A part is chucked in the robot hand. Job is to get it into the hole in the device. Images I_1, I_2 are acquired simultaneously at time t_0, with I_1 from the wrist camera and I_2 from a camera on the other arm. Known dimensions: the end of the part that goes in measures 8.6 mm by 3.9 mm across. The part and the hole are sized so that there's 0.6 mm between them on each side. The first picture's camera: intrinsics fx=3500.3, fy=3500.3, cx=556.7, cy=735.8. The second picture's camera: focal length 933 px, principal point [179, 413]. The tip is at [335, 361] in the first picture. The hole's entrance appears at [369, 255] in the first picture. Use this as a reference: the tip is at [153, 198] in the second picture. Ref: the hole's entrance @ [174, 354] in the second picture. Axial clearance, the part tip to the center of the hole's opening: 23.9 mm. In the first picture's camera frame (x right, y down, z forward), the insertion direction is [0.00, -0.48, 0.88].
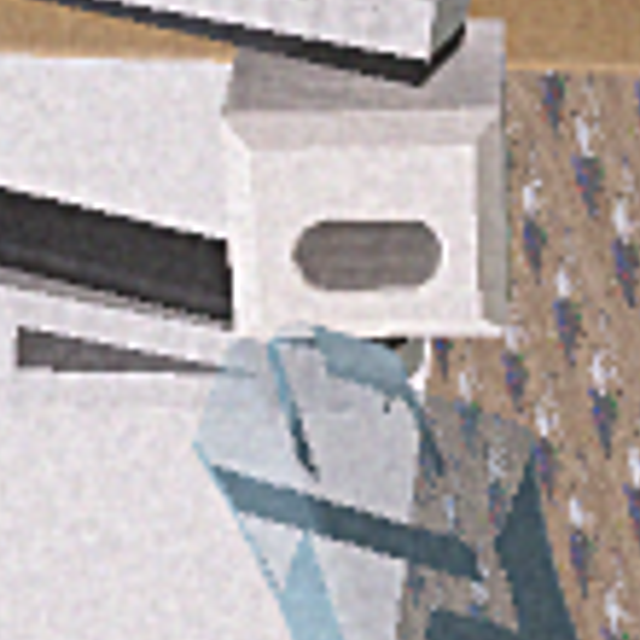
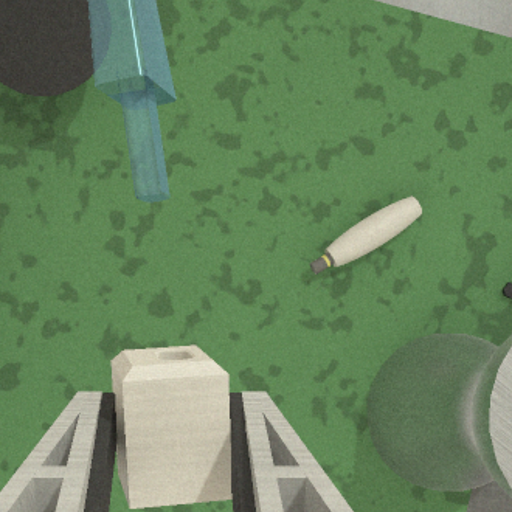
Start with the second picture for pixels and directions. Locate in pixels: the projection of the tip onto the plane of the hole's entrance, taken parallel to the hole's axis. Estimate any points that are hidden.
[161, 356]
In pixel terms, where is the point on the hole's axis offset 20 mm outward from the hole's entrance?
[168, 224]
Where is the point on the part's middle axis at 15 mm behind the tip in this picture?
[138, 96]
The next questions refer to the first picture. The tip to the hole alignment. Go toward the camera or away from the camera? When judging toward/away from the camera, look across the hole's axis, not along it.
Away
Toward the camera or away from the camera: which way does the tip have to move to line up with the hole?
Away
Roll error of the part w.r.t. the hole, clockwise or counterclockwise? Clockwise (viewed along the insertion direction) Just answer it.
Clockwise
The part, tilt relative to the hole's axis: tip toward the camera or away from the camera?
Away
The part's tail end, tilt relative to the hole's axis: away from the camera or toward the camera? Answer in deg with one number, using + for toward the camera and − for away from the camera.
6
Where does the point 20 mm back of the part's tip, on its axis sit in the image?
[374, 469]
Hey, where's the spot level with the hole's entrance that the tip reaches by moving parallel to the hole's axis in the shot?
[353, 223]
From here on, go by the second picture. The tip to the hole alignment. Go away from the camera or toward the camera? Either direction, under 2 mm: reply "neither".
neither
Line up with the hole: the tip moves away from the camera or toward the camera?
Away
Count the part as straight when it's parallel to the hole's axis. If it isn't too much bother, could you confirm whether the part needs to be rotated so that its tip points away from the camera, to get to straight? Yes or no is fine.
Yes
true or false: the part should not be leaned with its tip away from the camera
false
